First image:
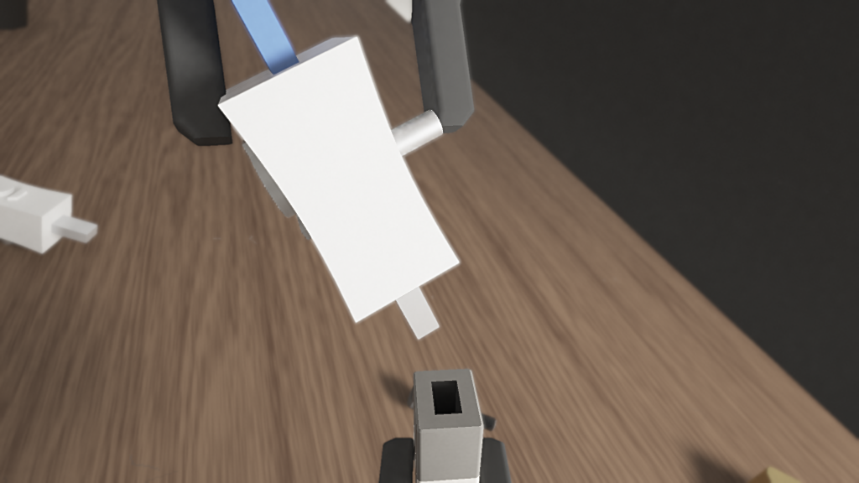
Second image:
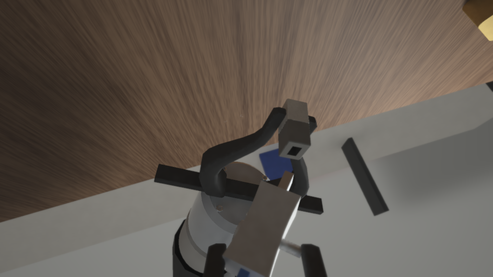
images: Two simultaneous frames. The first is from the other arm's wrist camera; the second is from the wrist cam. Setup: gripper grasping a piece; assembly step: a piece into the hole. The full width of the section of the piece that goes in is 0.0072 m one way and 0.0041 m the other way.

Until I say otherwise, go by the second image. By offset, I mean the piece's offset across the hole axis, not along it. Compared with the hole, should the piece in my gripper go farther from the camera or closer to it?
It should go farther from the camera.

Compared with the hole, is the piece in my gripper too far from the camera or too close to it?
It's too close to the camera.

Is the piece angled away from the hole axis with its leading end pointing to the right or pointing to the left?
right

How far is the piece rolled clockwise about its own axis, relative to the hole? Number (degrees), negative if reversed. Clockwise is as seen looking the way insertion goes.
-16.3

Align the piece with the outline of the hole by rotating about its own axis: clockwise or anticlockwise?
clockwise

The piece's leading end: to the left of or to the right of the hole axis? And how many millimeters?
3 mm left

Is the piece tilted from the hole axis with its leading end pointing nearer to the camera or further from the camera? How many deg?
9.1 degrees further
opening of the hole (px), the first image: x=446, y=396
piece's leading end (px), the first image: x=422, y=322
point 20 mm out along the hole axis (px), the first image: x=449, y=309
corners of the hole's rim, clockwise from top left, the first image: x=431, y=381, x=456, y=380, x=462, y=413, x=434, y=414
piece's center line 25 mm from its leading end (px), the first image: x=356, y=201
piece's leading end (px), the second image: x=288, y=176
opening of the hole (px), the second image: x=294, y=151
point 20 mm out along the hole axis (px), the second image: x=296, y=188
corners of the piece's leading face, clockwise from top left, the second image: x=285, y=170, x=294, y=173, x=292, y=182, x=283, y=179
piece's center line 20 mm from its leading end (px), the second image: x=272, y=213
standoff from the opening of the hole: 16 mm
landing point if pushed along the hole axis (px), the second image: x=287, y=147
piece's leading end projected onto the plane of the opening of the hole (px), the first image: x=422, y=389

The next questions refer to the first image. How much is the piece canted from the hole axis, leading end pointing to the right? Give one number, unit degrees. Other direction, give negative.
+22.7
